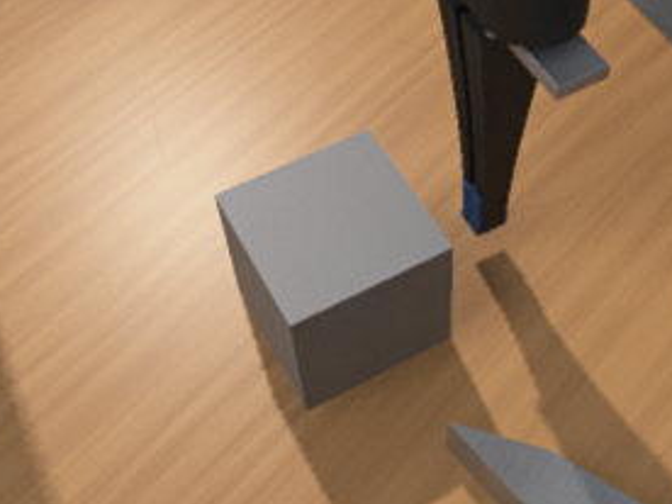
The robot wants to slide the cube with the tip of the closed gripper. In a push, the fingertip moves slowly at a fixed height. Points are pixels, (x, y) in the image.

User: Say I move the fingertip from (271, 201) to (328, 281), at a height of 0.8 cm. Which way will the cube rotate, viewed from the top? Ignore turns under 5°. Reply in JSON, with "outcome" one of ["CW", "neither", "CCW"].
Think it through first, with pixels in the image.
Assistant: In the image, it goes mostly down.
The center of mass is at (338, 269). Projected to the push's height, it's at (341, 301).
The push's line passes through the center of mass.
Pushing down, through the center of mass, slides it with almost no turn.
Answer: {"outcome": "neither"}
